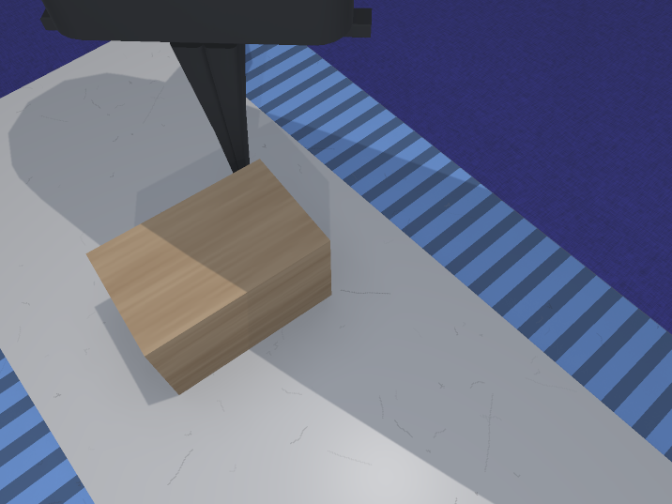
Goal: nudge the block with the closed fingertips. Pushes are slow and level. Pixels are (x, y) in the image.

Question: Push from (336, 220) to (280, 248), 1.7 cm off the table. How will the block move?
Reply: It slides along with almost no turn.
